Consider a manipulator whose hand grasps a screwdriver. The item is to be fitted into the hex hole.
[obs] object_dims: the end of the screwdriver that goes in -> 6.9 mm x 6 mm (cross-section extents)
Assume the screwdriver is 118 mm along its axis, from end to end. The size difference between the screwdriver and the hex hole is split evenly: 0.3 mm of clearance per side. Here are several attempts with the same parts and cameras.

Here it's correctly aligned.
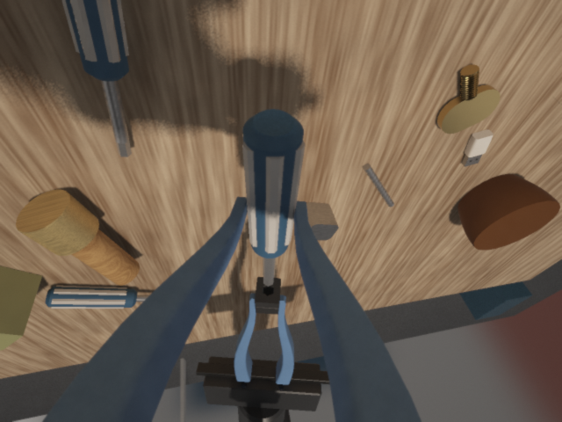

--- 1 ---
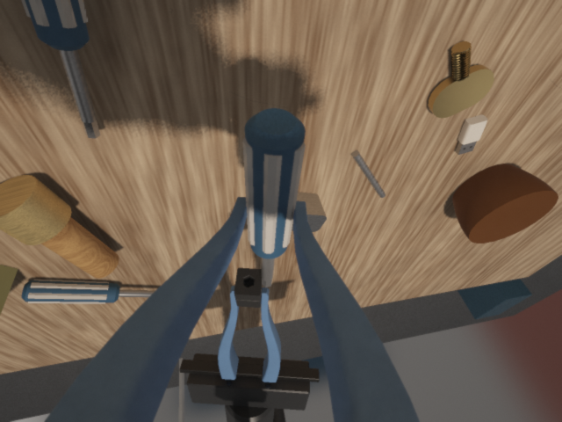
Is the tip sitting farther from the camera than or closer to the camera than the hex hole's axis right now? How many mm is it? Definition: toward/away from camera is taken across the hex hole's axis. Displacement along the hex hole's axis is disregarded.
Closer, 2.3 mm
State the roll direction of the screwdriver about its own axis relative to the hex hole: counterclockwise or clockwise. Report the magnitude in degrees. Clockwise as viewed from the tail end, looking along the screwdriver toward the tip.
Clockwise, 7°
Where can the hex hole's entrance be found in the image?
[248, 281]

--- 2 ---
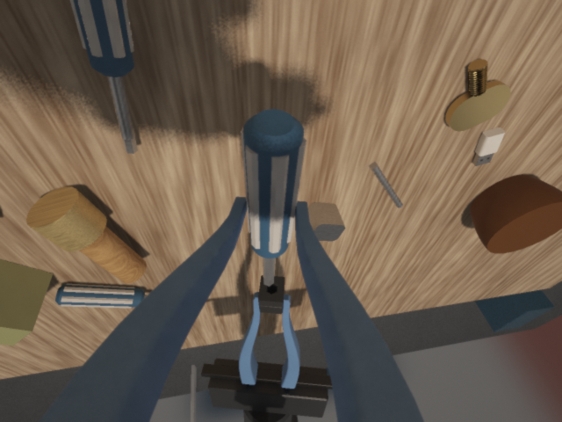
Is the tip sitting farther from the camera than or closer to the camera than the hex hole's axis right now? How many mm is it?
Closer, 0.2 mm
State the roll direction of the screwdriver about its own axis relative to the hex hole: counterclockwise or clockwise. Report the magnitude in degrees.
Counterclockwise, 12°
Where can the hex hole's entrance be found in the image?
[271, 288]

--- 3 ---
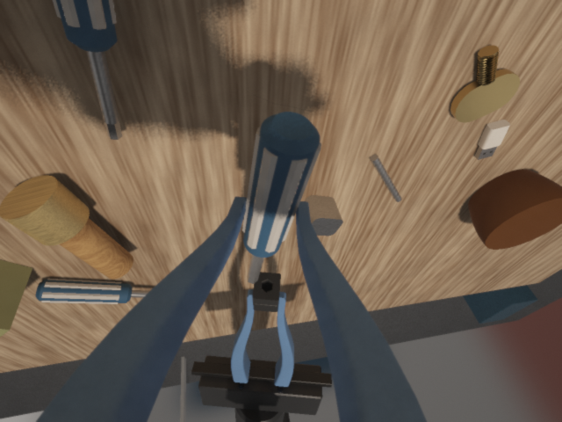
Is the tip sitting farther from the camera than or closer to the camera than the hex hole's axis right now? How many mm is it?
Farther, 4.2 mm
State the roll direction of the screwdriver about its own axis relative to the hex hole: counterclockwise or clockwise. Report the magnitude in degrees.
Counterclockwise, 17°
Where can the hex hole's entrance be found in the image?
[267, 285]

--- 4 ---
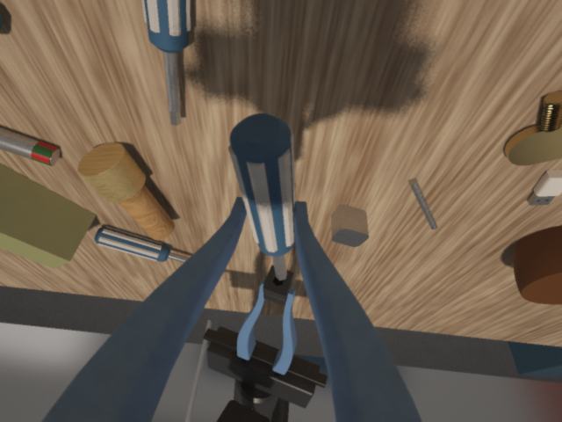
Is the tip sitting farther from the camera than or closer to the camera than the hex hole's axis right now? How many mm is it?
Closer, 1.9 mm
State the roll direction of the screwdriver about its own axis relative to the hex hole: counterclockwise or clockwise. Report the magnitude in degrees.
Counterclockwise, 3°
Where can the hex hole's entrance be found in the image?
[278, 280]

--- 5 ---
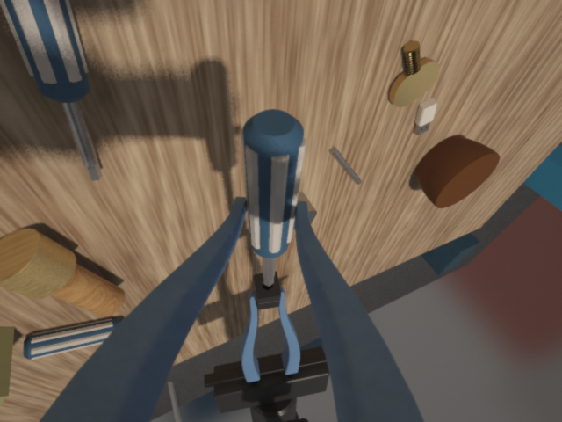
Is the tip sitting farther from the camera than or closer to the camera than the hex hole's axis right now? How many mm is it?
Closer, 3.9 mm
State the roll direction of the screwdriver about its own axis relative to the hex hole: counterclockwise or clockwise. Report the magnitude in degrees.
Clockwise, 4°
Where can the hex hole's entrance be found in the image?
[267, 284]

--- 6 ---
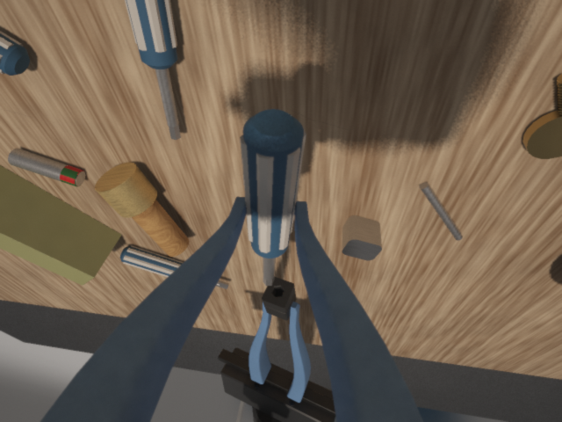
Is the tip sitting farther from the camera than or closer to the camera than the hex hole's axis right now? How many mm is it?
Farther, 3.6 mm
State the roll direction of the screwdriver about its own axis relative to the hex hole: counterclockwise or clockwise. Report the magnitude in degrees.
0°
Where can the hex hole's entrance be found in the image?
[278, 291]

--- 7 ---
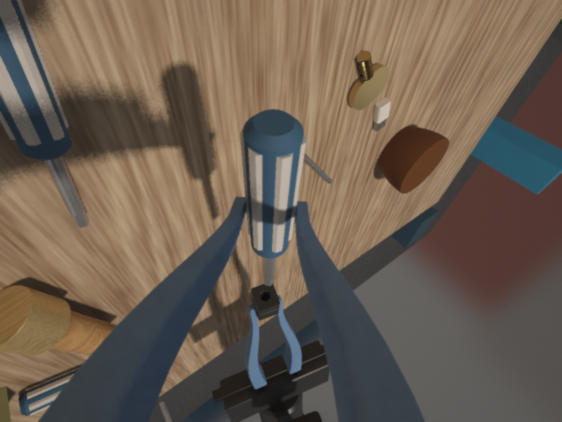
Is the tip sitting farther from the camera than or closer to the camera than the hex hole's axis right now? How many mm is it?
Closer, 1.2 mm
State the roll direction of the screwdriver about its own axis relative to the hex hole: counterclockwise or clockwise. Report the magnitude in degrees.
Clockwise, 6°
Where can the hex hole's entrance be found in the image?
[265, 295]
